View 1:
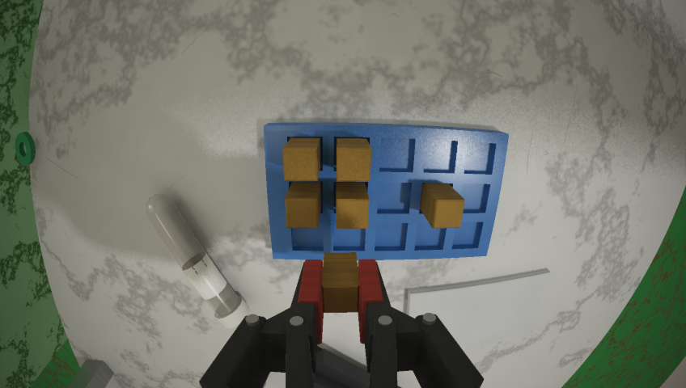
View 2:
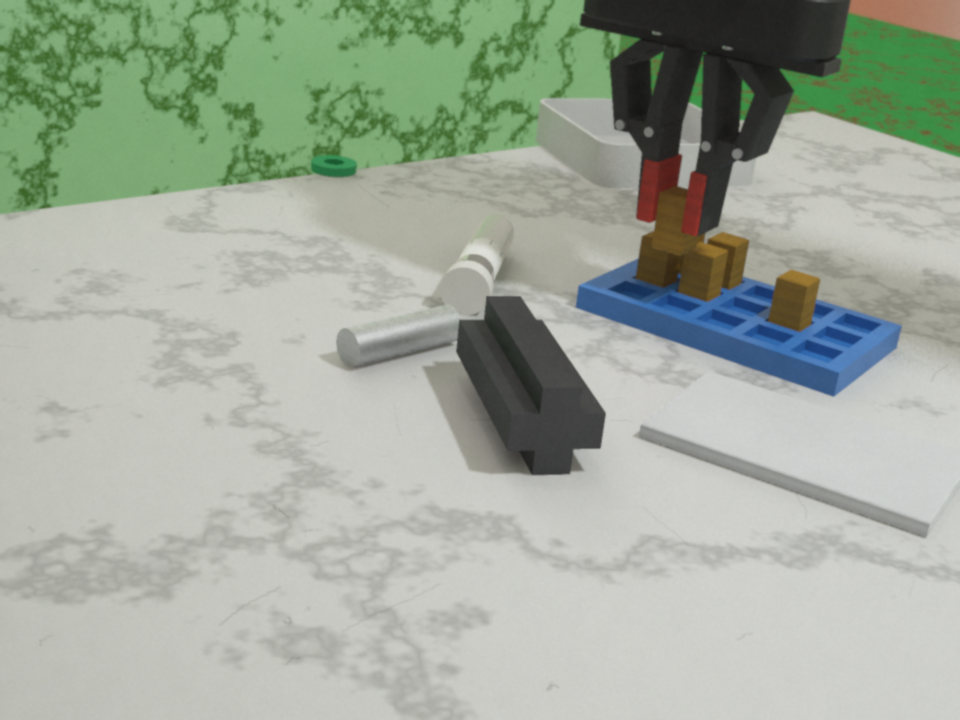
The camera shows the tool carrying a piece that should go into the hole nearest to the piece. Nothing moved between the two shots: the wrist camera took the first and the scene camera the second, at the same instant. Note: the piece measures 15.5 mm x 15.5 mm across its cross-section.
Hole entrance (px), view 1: (349, 237)
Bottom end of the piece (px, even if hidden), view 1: (340, 265)
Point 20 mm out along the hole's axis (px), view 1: (350, 255)
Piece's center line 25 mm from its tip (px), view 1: (340, 296)
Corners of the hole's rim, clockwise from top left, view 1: (333, 222), (366, 223), (364, 251), (333, 251)
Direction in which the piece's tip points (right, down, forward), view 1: [-0.02, -0.34, 0.94]
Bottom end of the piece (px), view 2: (673, 248)
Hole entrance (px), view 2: (676, 304)
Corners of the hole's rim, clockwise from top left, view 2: (650, 303), (668, 294), (701, 305), (684, 315)
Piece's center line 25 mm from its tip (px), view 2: (681, 197)
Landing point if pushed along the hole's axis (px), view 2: (664, 301)
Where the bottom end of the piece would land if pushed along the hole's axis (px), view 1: (339, 239)

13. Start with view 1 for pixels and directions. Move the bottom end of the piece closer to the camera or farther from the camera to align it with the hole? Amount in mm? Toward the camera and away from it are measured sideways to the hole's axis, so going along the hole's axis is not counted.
Closer, 1 mm

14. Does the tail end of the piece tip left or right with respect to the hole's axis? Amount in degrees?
0°
